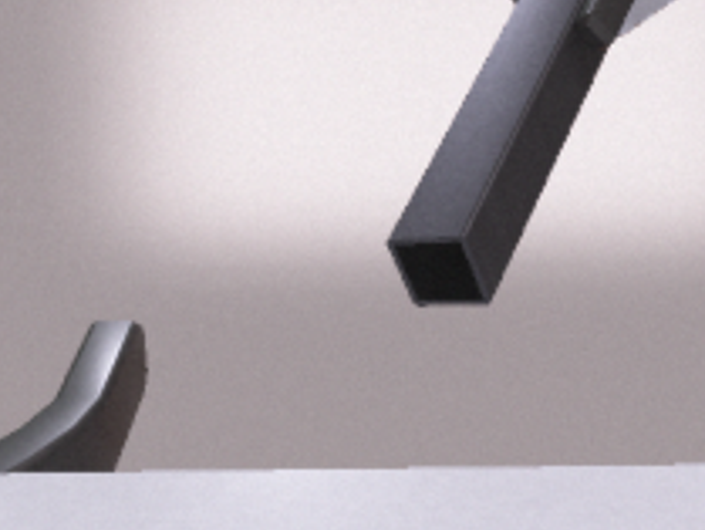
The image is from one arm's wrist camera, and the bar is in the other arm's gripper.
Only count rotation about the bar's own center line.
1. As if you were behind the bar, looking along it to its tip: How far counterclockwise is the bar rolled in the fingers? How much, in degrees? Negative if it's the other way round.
29
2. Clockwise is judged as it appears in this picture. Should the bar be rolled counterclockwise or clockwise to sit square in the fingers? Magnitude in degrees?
counterclockwise, 29°
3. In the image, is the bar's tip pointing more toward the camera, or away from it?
toward
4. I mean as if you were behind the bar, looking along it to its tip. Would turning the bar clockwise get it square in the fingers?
yes
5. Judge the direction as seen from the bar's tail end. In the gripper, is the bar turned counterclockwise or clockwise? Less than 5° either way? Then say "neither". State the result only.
counterclockwise
